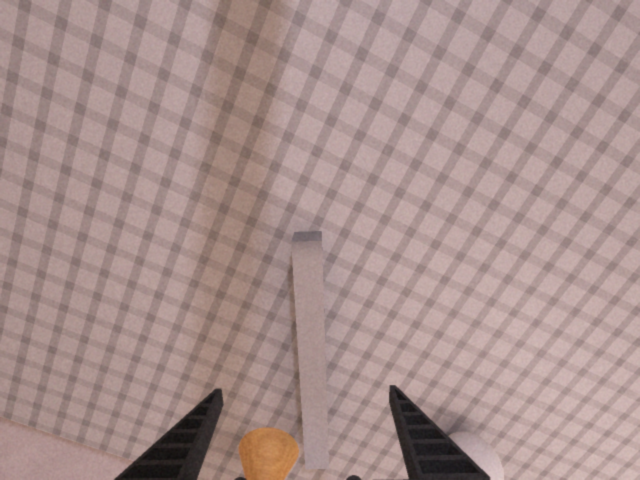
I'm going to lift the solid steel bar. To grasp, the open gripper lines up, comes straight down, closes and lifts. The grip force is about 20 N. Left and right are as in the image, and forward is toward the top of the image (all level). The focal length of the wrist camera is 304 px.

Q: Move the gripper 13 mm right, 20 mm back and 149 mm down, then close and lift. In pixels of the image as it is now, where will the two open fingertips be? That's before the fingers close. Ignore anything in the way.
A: [286, 291] and [367, 289]

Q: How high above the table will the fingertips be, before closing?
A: 8 mm

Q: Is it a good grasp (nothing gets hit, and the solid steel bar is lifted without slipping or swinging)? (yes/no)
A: no

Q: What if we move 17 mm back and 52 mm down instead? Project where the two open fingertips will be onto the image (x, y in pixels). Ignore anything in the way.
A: [249, 354] and [369, 352]

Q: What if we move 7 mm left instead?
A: [208, 396] and [374, 393]

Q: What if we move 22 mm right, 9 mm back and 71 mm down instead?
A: [286, 327] and [397, 325]

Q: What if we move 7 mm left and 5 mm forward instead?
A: [205, 387] and [374, 384]

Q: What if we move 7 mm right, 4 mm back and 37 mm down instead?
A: [255, 351] and [386, 349]

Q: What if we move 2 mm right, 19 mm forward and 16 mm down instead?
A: [234, 340] and [389, 337]

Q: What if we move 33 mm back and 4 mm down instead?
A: [230, 444] and [383, 441]

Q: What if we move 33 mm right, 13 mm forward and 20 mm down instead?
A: [296, 345] and [446, 342]
